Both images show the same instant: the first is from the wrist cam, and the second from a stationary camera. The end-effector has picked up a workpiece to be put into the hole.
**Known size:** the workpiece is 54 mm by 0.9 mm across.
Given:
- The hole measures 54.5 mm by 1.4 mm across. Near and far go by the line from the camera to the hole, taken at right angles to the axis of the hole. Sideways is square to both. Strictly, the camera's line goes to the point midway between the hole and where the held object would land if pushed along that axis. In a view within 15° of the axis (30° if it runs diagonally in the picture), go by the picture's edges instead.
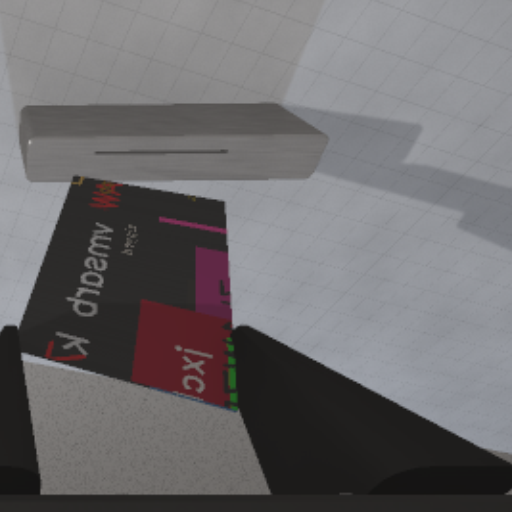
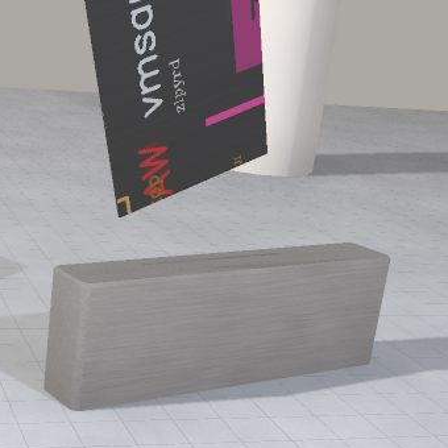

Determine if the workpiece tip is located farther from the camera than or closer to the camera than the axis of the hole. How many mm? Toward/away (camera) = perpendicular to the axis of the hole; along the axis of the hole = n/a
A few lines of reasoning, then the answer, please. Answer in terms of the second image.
The second image: tip at [195, 184], hole at [212, 258]
The first image: tip at [146, 188], hole at [161, 152]
Let g be the gap along the axis, d the offset away from the second image's camera, and s the offset to the right in the second image
s ≈ -8.1 mm
In the second image it looks 21.3 mm out along the axis: 0.97 g + 0.25 d = 21.3
In the first image it looks -11.6 mm across the axis (right is positive): 0.99 d + 0.13 s = -11.6
Solving: g = 24.7 mm, d = -10.7 mm
Answer: closer, 10.7 mm
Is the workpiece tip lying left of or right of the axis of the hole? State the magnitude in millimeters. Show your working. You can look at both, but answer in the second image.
Tip at [195, 184], hole at [212, 258]
Gap along the axis ≈ 24.8 mm
Pushed straight in, it lands at [184, 264]
Its miss has a component of 26.4 px left
Scale that way ≈ 3.25 px/mm
Offset = 26.4 / 3.25 = 8.1 mm
Answer: left, 8.1 mm
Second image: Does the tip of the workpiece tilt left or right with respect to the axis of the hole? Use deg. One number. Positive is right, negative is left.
11
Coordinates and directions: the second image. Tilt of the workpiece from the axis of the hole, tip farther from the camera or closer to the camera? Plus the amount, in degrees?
farther, 17 degrees
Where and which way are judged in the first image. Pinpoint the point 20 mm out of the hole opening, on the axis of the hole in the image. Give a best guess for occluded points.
[178, 174]
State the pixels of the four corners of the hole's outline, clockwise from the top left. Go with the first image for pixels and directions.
[97, 151], [226, 149], [225, 153], [97, 154]
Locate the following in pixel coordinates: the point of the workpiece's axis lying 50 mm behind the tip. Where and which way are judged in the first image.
[132, 279]
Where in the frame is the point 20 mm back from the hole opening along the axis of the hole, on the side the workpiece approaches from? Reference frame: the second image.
[220, 196]
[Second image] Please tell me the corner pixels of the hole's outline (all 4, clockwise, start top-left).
[141, 263], [274, 253], [277, 254], [144, 265]
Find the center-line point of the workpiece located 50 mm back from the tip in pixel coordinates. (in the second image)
[177, 19]
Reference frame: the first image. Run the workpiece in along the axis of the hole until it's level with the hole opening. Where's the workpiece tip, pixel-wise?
[128, 159]
